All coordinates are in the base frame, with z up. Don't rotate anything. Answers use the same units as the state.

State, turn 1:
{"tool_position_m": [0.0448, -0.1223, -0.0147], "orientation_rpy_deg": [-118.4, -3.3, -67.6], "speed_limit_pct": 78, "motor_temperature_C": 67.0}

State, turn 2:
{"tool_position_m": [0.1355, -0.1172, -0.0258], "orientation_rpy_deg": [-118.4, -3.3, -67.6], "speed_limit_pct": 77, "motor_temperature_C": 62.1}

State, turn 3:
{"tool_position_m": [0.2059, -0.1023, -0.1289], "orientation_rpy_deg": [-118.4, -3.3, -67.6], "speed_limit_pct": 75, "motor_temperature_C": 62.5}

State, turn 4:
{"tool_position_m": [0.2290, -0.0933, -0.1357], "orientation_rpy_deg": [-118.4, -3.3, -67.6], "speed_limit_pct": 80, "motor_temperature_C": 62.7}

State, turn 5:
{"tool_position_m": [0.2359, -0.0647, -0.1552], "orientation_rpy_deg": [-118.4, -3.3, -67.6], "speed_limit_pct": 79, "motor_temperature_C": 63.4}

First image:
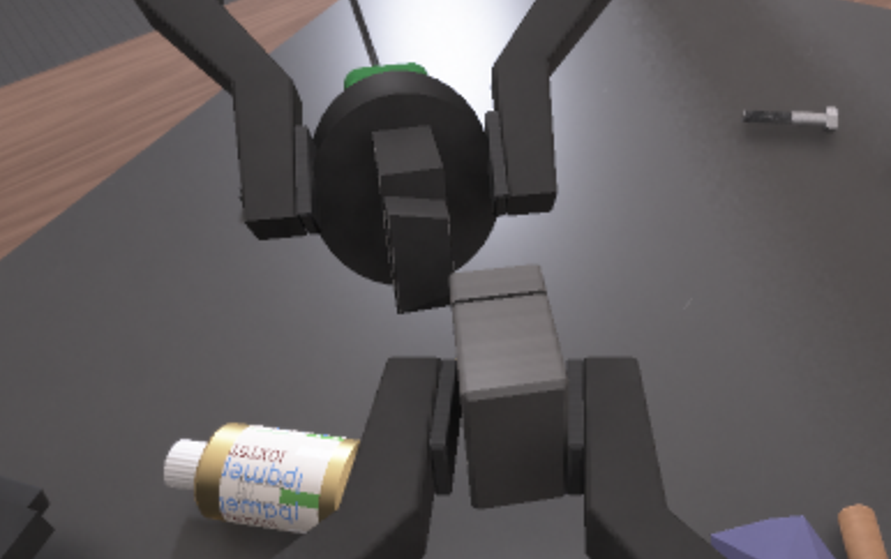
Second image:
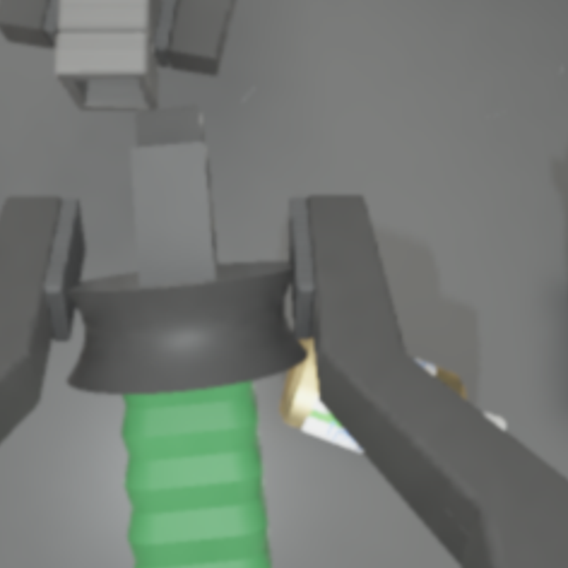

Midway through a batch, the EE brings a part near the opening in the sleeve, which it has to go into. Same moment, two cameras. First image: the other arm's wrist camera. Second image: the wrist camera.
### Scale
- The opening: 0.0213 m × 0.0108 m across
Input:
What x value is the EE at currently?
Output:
0.2359 m
